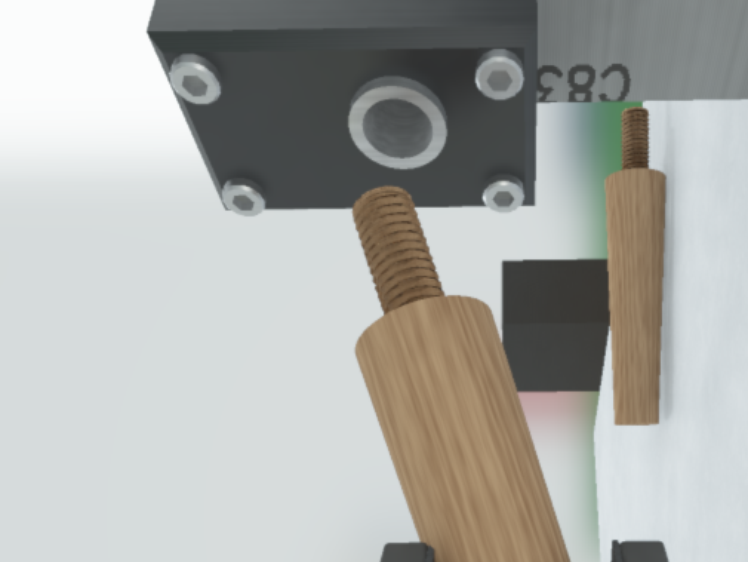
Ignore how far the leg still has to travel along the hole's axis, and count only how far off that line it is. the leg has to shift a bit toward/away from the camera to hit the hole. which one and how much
toward, 7.6 mm
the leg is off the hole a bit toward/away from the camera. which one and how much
away, 7.6 mm
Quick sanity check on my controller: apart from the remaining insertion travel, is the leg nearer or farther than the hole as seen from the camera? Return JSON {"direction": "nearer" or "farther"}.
{"direction": "farther"}
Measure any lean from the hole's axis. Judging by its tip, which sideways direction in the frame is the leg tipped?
Left
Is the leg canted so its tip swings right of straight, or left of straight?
Left
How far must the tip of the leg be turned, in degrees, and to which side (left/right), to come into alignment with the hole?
20 degrees, right
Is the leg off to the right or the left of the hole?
It's off to the left.
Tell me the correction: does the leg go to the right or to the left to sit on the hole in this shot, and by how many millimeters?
To the right, 1.5 millimeters
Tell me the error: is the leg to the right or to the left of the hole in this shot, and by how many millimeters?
To the left, 1.5 millimeters
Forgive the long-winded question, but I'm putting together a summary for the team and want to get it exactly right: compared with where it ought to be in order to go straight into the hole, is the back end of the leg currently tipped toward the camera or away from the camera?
Away
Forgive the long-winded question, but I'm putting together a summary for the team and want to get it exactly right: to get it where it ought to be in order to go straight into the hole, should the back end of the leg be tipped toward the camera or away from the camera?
Toward
